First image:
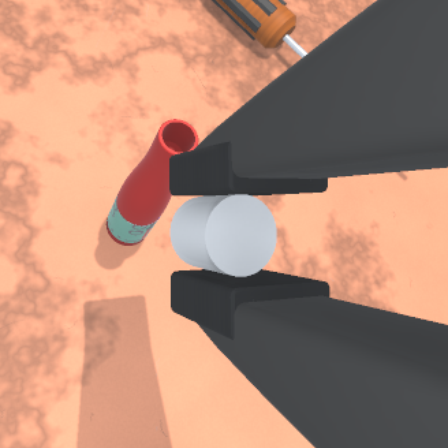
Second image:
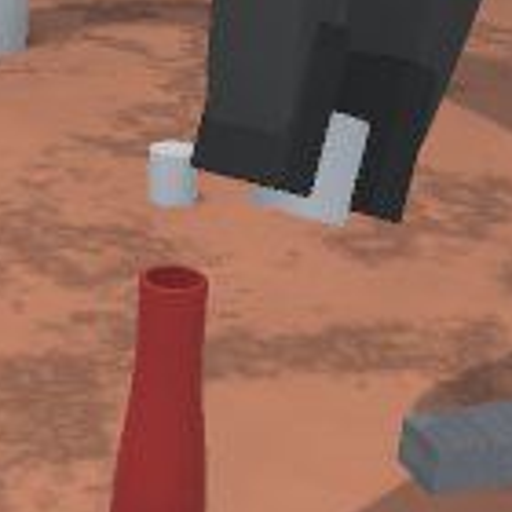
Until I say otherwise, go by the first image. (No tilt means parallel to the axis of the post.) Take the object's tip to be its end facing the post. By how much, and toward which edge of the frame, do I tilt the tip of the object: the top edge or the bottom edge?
20° toward the bottom edge

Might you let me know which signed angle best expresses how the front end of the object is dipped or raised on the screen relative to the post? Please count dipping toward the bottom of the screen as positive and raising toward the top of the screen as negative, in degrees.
-20°

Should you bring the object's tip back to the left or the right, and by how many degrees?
The right, 8°

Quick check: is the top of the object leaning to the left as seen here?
No.

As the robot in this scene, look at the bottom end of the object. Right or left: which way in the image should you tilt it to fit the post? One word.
right

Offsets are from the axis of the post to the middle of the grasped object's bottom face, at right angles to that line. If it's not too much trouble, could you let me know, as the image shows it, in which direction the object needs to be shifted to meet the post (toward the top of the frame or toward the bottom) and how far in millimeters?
Toward the top of the frame, 26.5 mm

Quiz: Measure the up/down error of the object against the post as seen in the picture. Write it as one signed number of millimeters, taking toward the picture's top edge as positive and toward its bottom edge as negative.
-26.5 mm

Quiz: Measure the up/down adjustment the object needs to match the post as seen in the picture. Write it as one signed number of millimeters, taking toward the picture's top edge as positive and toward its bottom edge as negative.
+26.5 mm

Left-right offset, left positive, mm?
-3.7 mm

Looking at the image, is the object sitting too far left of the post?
No

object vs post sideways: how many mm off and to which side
3.7 mm, right
